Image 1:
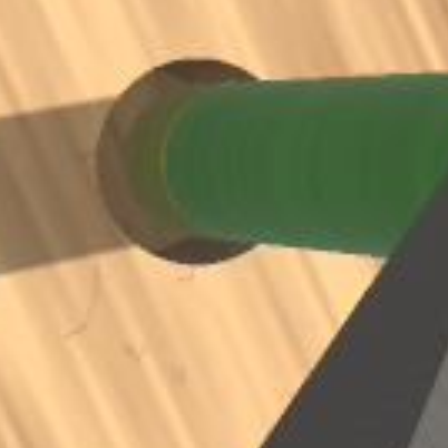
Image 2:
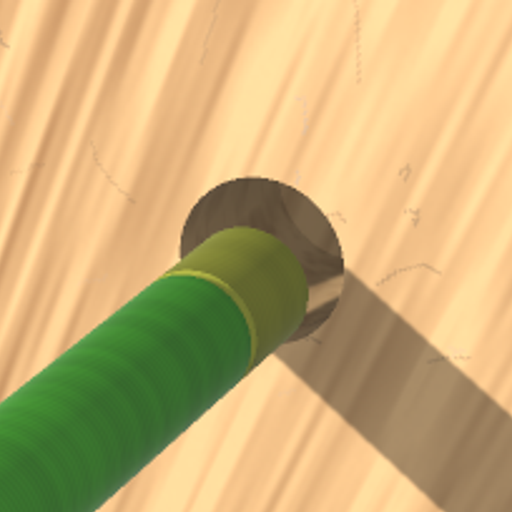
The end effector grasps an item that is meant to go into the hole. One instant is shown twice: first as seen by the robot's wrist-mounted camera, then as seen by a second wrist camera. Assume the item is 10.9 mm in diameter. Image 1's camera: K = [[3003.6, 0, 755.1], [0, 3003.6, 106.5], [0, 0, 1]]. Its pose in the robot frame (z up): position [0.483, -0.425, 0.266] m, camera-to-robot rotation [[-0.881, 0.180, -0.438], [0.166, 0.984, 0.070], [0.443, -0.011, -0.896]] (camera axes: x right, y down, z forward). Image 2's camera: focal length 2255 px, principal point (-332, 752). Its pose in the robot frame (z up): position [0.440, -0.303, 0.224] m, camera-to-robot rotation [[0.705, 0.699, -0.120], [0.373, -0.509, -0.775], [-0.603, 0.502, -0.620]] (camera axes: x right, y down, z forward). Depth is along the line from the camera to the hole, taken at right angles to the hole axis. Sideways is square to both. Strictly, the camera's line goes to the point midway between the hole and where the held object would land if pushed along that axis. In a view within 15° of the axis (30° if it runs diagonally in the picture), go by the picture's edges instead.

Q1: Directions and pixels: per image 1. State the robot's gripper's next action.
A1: It's lined up and straight, so guide it straight in.
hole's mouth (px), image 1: (198, 161)
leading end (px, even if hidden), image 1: (195, 160)
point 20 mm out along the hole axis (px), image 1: (282, 163)
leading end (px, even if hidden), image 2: (252, 284)
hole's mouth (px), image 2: (260, 262)
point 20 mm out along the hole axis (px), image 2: (150, 353)
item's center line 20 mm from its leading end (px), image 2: (142, 377)
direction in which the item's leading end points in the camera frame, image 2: [0.60, -0.50, 0.62]
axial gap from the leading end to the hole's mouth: 2.7 mm
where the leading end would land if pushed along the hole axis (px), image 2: (266, 272)
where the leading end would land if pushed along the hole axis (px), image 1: (185, 159)
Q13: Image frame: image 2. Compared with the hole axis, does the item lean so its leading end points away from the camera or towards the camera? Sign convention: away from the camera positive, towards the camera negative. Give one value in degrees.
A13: 0
